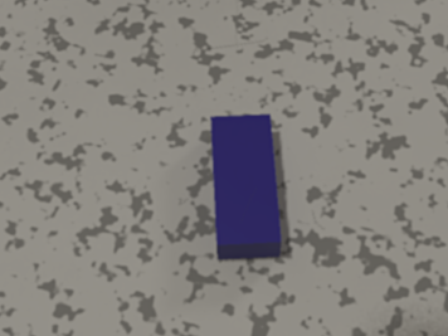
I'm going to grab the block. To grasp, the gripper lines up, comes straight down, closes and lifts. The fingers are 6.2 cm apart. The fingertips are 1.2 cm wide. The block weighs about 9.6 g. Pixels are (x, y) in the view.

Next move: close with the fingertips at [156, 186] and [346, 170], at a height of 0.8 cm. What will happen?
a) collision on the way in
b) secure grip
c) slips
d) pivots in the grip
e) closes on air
b
